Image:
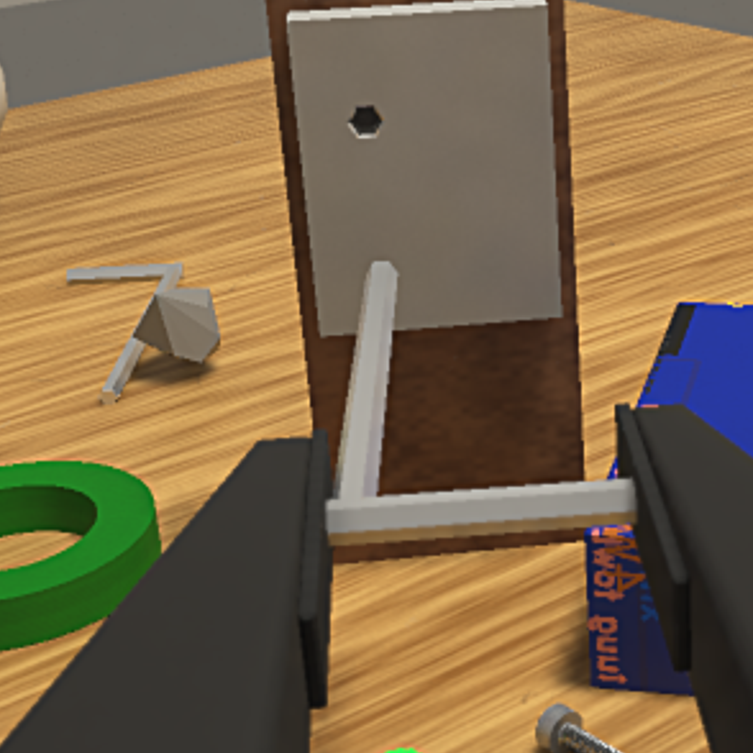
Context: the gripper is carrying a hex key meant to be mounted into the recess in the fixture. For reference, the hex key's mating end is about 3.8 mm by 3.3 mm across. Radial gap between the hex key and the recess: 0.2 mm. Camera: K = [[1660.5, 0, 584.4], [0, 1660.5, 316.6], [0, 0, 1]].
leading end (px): (382, 273)
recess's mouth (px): (365, 121)
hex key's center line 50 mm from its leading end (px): (361, 440)
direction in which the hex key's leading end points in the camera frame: [-0.08, -0.33, 0.94]
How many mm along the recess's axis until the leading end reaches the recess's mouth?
Unclear when looking along the axis: probably 8 to 32 mm. A side view would help.
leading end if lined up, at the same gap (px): (365, 180)
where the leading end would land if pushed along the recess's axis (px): (380, 206)
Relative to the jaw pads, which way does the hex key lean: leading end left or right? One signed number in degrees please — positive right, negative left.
+2
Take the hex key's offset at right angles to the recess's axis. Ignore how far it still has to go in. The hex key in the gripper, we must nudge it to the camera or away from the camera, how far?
To the camera, 12 mm.
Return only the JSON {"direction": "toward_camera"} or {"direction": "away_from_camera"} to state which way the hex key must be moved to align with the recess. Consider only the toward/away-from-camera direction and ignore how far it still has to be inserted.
{"direction": "toward_camera"}
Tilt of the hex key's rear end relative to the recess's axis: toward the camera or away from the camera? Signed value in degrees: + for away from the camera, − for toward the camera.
-2
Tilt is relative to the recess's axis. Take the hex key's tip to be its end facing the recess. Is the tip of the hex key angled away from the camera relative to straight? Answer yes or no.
yes
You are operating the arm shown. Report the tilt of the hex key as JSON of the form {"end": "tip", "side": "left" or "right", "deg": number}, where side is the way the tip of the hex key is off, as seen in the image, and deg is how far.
{"end": "tip", "side": "right", "deg": 3}
